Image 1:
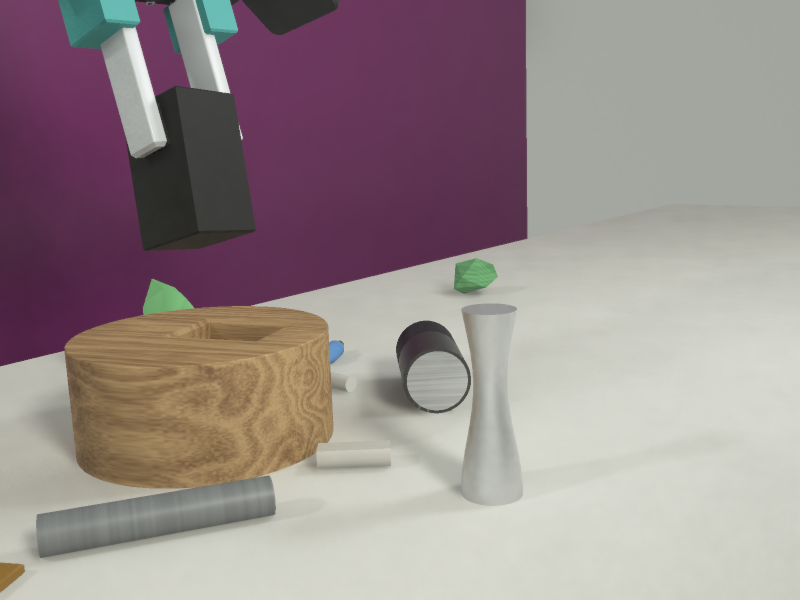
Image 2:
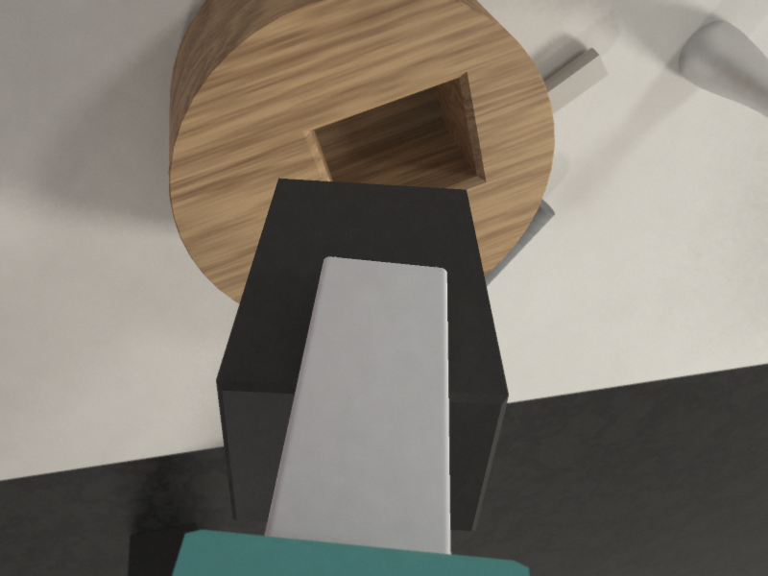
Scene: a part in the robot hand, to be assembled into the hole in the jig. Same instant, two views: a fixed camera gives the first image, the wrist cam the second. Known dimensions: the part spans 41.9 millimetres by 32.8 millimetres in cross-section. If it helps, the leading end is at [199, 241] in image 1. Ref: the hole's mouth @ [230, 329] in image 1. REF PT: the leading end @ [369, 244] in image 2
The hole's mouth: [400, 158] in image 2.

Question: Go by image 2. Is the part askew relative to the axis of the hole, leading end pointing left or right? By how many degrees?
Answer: Right, 11°
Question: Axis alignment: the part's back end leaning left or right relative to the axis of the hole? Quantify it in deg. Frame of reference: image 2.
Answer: Left, 11°
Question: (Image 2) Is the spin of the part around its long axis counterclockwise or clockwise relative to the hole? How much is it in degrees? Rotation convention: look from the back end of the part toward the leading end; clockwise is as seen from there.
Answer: Clockwise, 19°
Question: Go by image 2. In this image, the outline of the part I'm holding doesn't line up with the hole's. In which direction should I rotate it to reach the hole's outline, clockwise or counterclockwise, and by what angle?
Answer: Counterclockwise, 19°.
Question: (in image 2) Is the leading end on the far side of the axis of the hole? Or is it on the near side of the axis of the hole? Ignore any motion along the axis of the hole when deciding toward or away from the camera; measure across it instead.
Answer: Near side
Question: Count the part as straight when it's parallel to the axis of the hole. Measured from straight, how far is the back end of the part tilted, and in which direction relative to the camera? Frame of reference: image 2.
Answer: 11°, toward the camera
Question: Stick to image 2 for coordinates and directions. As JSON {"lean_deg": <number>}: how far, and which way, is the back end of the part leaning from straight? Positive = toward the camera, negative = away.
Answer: {"lean_deg": 11}
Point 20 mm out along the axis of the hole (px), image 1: [227, 285]
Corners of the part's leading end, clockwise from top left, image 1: [146, 250], [199, 233], [253, 232], [200, 248]
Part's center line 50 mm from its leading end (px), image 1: [182, 136]
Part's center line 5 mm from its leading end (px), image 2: [368, 255]
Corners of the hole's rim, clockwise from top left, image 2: [311, 134], [461, 80], [479, 179], [347, 226]
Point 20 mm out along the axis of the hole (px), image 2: [419, 196]
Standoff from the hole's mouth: 39 mm
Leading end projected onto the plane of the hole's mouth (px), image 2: [339, 159]
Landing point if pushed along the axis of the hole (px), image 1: [206, 324]
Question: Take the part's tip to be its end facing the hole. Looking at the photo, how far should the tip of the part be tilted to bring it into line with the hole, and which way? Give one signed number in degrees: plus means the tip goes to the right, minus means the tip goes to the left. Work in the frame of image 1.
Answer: -5°
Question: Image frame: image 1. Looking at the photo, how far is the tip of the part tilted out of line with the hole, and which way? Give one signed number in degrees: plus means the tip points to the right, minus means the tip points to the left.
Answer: 5°
